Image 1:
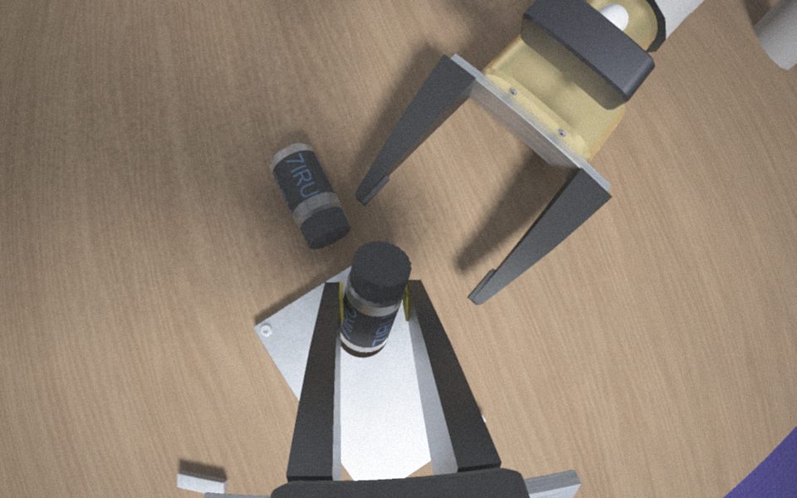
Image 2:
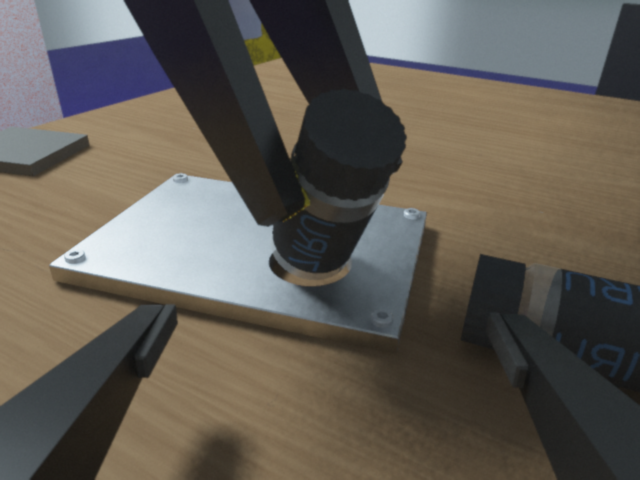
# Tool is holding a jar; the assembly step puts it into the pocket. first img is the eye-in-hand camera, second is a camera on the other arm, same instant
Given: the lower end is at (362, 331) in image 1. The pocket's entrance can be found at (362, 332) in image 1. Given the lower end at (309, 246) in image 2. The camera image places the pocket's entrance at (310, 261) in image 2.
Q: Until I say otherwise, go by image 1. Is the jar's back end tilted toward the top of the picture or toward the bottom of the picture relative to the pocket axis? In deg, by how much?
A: Up, 27.8°
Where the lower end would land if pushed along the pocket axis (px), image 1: (362, 332)
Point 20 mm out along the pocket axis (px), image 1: (362, 329)
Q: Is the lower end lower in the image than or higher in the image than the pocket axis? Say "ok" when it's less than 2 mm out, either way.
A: ok
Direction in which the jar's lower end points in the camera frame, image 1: [-0.21, 0.67, 0.72]
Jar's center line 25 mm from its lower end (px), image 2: (327, 201)
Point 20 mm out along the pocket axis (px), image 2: (311, 206)
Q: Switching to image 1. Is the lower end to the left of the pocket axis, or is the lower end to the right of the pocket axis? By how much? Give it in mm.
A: Right, 0.1 mm
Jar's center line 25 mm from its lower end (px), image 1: (370, 304)
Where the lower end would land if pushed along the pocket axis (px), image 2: (309, 260)
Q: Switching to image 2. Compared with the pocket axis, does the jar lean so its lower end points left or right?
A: Left
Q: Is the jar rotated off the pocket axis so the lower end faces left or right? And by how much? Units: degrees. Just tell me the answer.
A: Left, 10.9°
